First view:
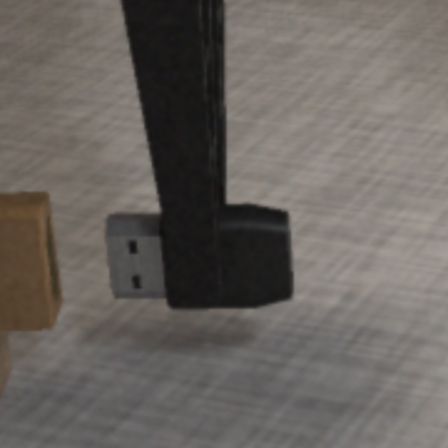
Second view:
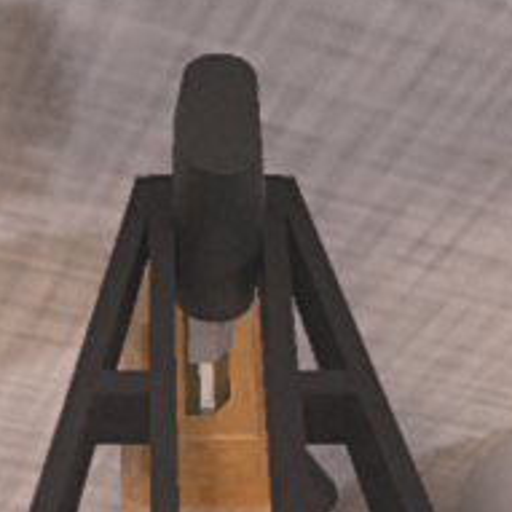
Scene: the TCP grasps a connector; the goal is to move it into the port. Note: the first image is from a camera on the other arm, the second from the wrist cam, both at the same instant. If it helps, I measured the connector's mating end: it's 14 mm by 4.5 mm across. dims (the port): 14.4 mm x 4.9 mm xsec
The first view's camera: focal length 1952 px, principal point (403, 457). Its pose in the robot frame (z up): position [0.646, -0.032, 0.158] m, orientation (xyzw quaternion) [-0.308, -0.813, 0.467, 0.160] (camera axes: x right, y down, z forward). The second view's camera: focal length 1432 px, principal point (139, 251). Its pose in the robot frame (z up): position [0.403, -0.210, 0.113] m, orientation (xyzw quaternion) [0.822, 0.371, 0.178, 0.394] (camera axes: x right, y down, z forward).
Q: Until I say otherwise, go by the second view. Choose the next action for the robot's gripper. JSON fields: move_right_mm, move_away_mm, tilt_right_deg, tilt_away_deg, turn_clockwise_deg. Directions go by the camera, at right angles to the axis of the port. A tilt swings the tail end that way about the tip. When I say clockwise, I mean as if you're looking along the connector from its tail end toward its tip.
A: {"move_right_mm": 0.1, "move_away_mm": 0.1, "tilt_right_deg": 0, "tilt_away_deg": 0, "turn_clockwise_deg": 0}
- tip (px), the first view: (110, 259)
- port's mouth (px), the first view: (51, 261)
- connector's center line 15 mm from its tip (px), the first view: (202, 257)
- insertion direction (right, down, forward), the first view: [-1.00, 0.02, 0.02]
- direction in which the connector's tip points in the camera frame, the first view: [-1.00, 0.02, 0.02]
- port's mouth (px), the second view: (206, 359)
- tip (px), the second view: (208, 308)
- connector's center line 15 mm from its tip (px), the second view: (214, 215)
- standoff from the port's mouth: 10 mm
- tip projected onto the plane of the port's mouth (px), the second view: (205, 360)
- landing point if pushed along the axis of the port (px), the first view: (51, 260)
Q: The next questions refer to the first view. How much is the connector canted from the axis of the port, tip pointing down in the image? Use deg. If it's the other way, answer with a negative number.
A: 0
